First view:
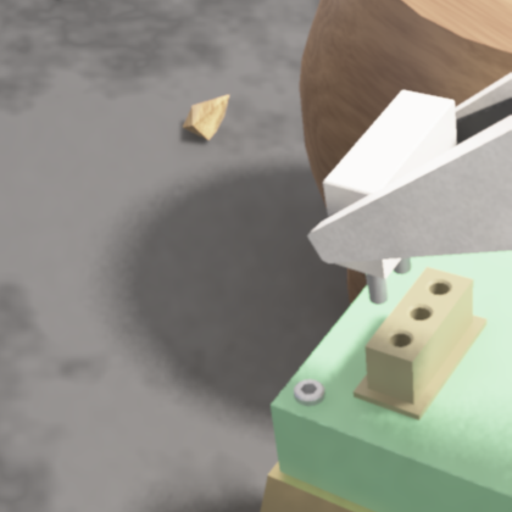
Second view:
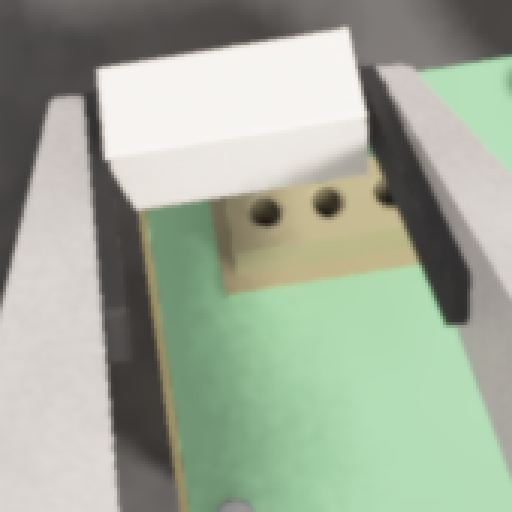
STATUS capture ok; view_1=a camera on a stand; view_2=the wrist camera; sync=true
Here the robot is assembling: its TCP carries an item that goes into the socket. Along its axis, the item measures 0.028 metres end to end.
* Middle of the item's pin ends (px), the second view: (253, 179)
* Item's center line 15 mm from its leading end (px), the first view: (395, 203)
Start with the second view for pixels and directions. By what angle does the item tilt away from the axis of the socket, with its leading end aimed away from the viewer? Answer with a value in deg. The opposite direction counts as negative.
1
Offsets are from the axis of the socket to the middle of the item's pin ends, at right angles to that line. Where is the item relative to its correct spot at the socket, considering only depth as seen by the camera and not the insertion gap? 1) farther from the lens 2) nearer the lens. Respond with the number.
2
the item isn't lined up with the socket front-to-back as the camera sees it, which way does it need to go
back, away from the camera
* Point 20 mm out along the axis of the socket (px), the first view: (417, 228)
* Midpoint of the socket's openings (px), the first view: (420, 312)
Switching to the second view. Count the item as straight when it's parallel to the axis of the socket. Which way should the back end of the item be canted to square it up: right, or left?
It should be canted right.
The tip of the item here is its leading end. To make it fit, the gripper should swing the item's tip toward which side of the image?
Left
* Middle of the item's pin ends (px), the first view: (401, 268)
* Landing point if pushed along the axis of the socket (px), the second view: (255, 225)
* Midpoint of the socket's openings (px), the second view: (327, 200)
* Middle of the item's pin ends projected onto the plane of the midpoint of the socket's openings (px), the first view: (404, 346)
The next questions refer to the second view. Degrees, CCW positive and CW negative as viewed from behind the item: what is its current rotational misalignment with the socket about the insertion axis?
-2°
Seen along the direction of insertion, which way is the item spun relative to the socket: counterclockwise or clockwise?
It's spun clockwise.
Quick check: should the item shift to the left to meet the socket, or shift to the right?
It should shift to the right.
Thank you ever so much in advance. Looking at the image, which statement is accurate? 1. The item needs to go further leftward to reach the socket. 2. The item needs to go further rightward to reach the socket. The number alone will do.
2
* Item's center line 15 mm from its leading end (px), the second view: (241, 136)
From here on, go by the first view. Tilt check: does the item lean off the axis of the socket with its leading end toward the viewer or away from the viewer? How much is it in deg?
4° away
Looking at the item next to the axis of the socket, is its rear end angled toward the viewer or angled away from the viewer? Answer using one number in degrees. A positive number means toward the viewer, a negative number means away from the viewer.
4
